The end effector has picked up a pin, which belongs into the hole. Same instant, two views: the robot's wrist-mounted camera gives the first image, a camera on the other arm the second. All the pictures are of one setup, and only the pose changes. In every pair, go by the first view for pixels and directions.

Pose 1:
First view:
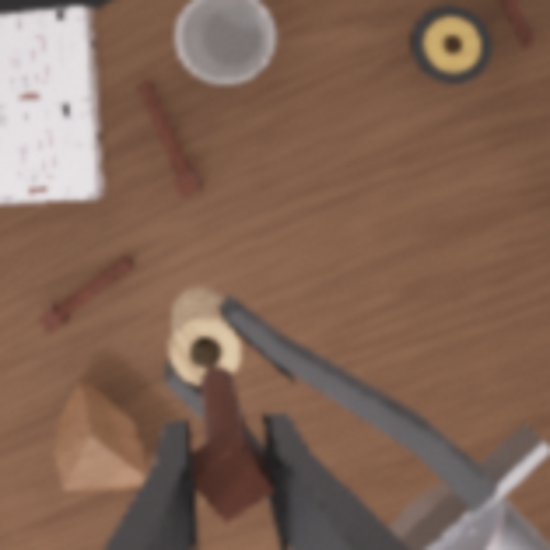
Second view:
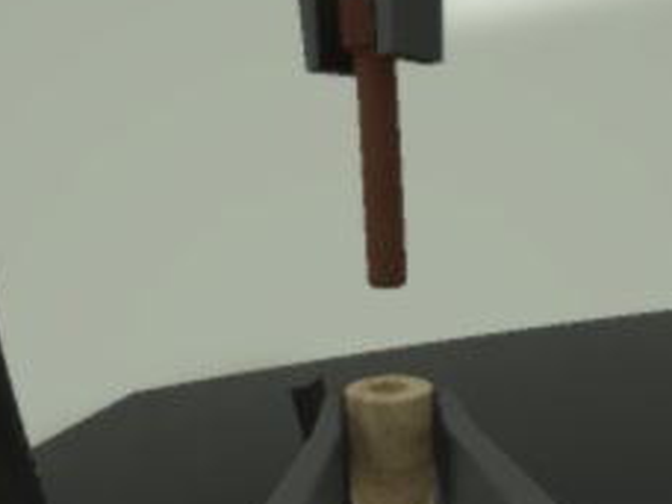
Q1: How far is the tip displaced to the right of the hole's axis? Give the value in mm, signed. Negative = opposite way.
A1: 2.4
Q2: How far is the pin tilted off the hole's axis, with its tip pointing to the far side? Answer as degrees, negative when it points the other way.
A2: 0

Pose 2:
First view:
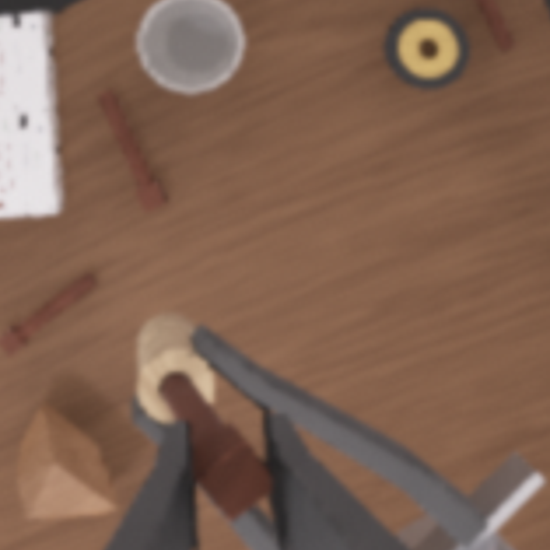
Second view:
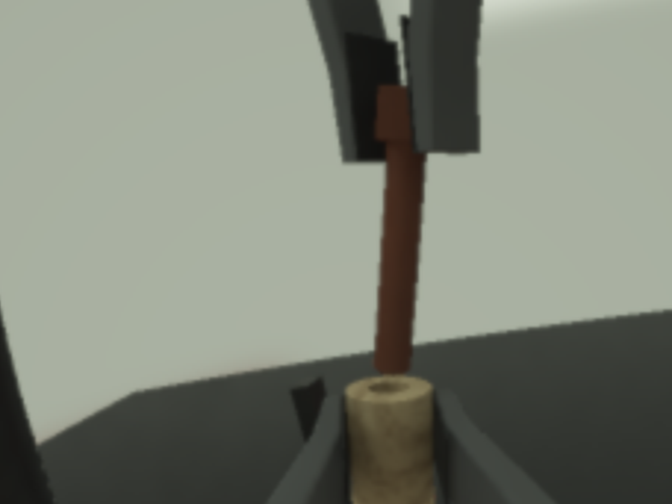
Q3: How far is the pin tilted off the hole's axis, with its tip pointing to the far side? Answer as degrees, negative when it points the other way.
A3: 0

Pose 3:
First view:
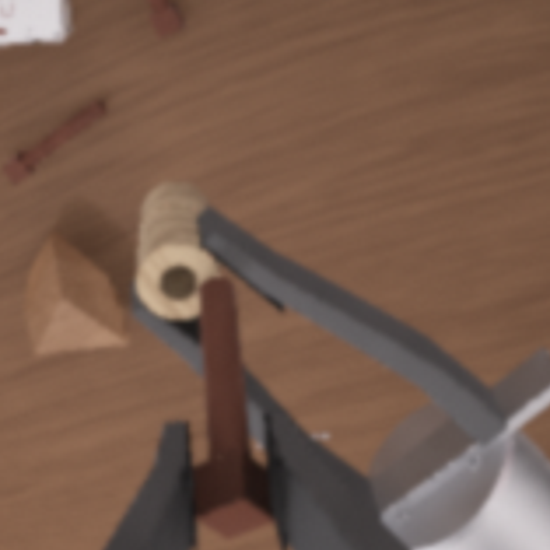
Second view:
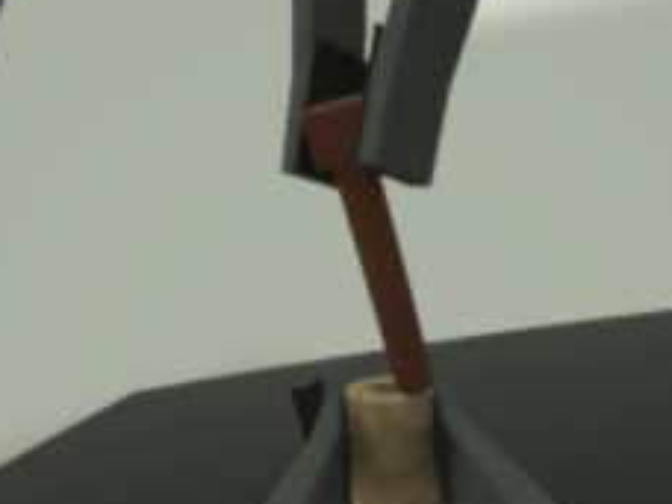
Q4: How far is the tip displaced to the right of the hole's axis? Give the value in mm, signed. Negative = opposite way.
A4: 10.4
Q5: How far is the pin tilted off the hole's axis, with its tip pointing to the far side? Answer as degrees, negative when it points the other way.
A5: -18

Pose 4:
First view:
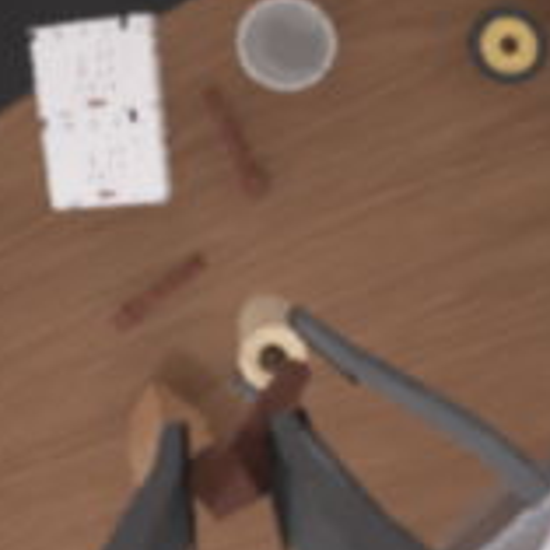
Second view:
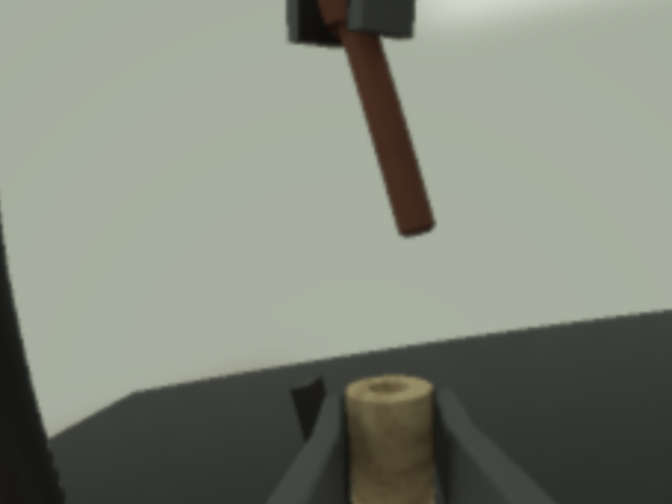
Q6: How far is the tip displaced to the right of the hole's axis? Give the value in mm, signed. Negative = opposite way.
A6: 6.6
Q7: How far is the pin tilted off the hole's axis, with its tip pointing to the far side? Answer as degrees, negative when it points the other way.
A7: 0
